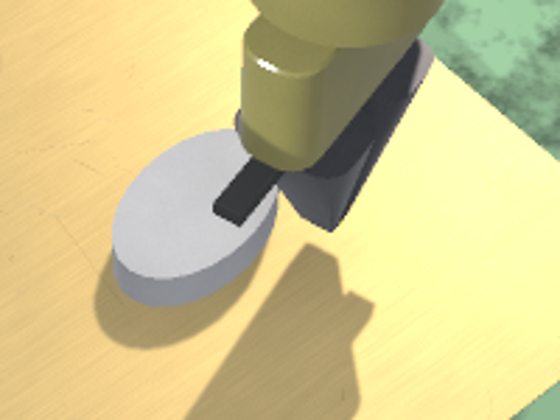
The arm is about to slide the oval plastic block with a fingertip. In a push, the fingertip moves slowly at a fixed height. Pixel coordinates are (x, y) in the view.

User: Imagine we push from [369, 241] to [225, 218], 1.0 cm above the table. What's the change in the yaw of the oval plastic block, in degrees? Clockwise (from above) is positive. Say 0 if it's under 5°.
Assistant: 0
